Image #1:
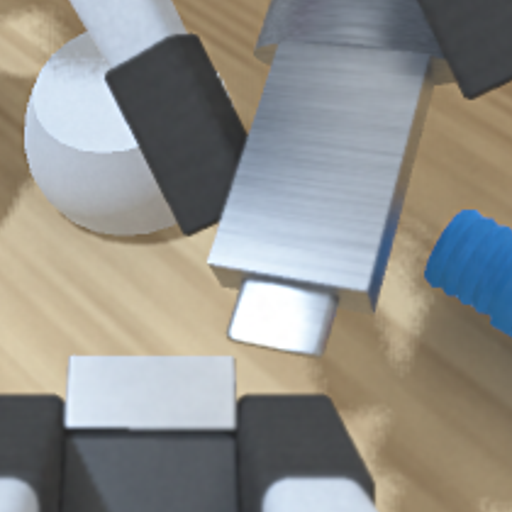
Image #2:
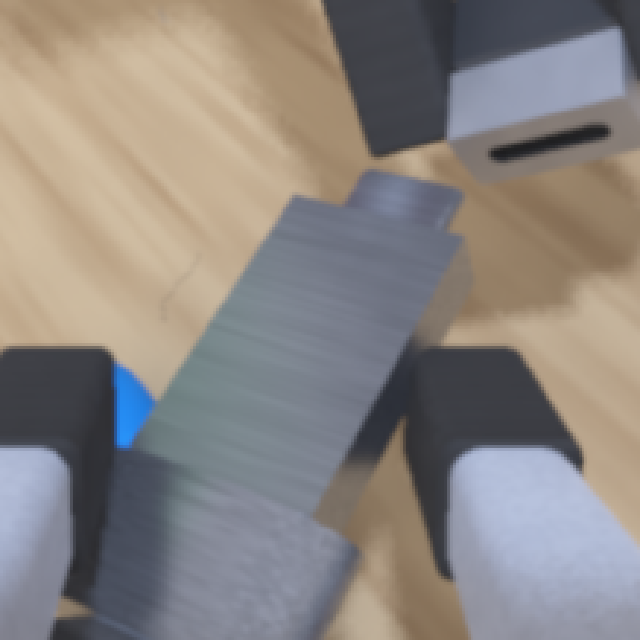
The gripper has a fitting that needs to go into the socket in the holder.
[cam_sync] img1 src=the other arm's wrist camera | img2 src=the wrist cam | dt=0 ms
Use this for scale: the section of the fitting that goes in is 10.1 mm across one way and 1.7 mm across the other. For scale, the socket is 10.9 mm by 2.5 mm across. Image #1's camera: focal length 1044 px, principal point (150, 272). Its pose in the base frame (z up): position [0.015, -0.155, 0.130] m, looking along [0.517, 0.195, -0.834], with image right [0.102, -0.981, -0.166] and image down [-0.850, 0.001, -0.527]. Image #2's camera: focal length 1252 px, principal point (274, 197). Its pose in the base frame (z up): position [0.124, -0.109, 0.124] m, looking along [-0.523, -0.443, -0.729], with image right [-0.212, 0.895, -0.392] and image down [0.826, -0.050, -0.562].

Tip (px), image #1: (272, 347)
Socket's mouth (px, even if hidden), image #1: (151, 374)
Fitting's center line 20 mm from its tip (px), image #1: (324, 171)
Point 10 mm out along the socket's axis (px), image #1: (153, 288)
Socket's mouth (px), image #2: (548, 143)
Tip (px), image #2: (414, 183)
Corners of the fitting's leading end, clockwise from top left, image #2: (365, 167), (461, 188), (464, 200), (369, 178)
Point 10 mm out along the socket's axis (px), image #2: (548, 242)
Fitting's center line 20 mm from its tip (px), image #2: (309, 360)
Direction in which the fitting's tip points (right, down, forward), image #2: [0.48, -0.72, 0.51]
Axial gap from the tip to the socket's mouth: 2.1 mm
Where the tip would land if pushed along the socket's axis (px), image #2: (415, 164)
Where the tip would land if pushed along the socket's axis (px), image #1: (274, 367)
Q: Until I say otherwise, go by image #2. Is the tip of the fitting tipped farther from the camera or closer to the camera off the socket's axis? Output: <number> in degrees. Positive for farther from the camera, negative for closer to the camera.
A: 4
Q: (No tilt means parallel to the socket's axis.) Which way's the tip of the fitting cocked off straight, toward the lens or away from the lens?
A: Away
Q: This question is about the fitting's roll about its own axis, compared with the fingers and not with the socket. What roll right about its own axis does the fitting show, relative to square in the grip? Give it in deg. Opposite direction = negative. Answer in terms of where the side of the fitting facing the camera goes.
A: -17
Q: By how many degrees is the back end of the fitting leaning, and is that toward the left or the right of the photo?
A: 21°, toward the left.
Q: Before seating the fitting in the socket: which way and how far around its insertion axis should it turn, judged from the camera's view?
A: counterclockwise 15°
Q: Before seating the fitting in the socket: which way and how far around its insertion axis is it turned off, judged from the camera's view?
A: clockwise 15°
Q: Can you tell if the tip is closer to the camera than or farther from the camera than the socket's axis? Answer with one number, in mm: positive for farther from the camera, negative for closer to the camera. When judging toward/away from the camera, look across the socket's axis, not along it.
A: 3.7
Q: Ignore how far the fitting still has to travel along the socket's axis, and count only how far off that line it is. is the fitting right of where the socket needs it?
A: no
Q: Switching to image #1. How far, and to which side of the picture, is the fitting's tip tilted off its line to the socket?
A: 18° to the left
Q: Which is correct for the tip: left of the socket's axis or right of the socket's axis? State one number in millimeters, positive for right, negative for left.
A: 11.9
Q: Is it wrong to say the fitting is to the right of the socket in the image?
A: No
